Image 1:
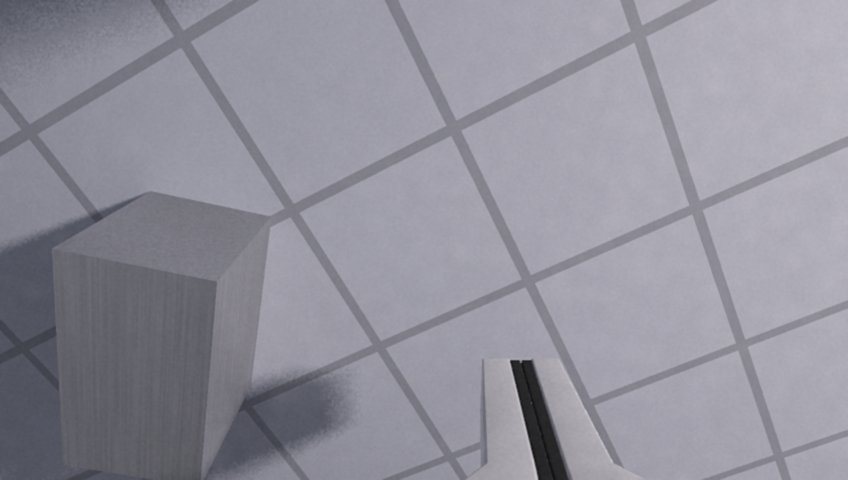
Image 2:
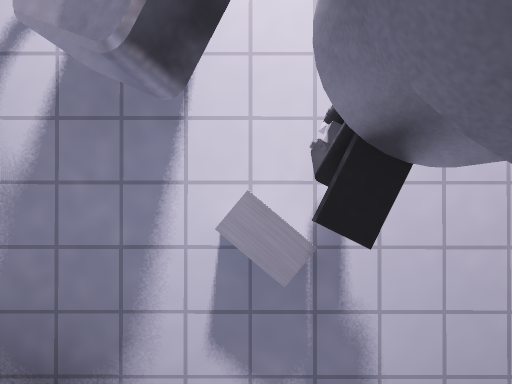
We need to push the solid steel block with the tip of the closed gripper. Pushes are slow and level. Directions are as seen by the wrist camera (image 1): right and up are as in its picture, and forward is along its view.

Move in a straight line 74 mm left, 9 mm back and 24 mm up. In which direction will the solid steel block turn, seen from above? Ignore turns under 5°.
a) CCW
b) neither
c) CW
a
